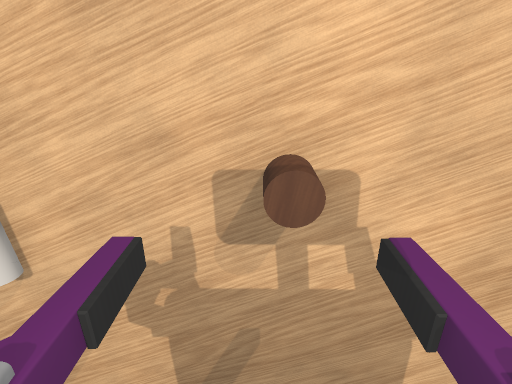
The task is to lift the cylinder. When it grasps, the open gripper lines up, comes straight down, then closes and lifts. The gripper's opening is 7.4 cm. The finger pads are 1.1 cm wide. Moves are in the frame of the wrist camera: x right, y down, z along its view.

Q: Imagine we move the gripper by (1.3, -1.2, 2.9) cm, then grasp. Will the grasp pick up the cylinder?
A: Yes

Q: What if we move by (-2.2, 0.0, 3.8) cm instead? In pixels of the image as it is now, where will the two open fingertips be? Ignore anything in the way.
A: (128, 234) and (293, 235)

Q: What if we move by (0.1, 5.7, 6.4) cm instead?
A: (191, 333) and (329, 334)
